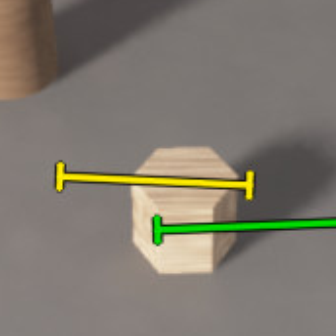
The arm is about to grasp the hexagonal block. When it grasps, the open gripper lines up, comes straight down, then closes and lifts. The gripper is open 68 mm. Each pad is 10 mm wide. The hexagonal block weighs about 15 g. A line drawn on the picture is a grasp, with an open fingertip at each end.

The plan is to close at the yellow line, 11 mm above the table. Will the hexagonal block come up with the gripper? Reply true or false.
false
